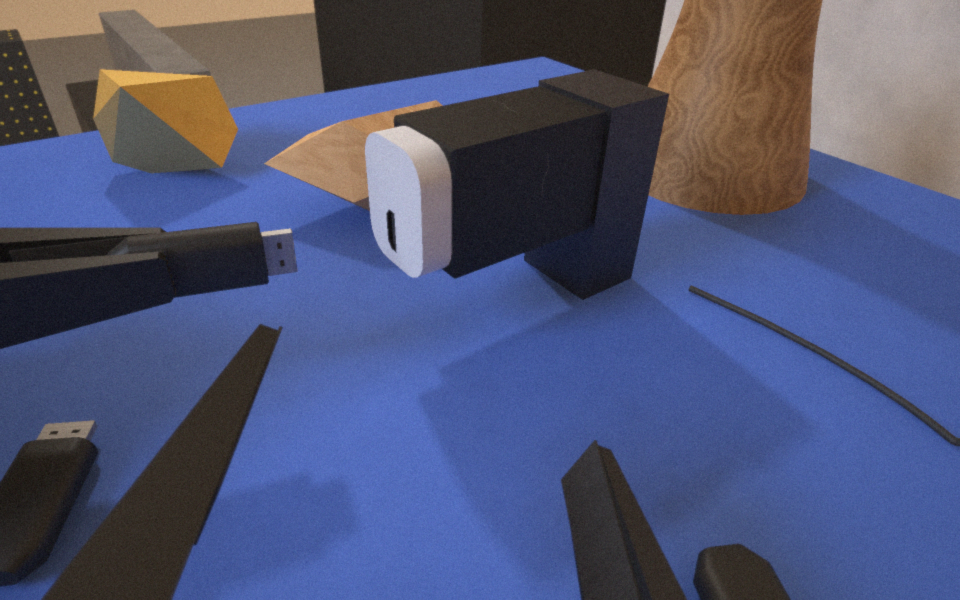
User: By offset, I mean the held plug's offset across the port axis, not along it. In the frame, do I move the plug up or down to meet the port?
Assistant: down
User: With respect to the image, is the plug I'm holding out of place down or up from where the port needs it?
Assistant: up
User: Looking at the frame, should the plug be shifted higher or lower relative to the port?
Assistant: Lower
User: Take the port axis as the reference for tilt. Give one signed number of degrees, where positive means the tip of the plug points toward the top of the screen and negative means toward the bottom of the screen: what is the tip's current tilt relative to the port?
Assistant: -10
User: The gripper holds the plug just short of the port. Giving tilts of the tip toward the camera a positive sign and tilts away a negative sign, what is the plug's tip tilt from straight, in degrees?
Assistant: +13°
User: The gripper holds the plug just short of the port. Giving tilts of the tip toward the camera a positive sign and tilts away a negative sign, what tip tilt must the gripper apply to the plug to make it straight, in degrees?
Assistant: -13°
